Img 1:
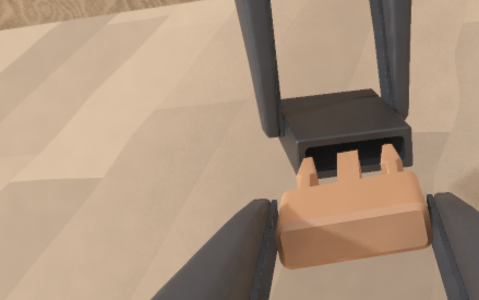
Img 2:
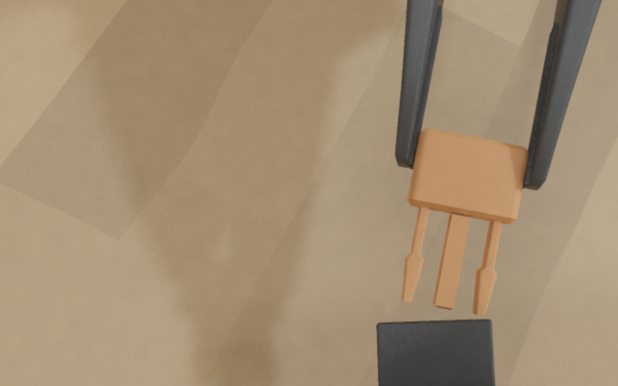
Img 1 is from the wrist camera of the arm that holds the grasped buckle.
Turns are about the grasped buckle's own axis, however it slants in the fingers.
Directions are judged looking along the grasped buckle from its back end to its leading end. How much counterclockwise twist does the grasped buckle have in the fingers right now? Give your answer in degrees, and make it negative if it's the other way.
8
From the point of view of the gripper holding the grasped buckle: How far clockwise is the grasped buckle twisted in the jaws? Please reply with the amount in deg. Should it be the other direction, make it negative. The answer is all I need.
-8
